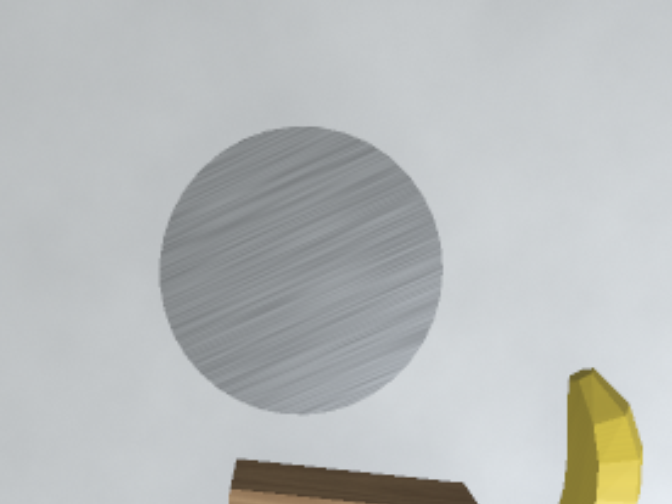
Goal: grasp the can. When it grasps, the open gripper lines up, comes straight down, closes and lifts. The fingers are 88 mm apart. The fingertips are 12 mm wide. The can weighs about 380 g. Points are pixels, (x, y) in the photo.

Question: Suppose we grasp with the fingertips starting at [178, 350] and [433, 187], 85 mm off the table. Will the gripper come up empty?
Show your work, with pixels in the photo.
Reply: Way in: clear.
The fingers overlap it by 25 mm from their tips.
Width at the pads: 73 mm
Once gripped, the pads press on it head-on.
Weight: about 380 g
Center of mass: [297, 265], 2 mm horizontally from the middle of where it's gripped
The pads can hold that.
Answer: No
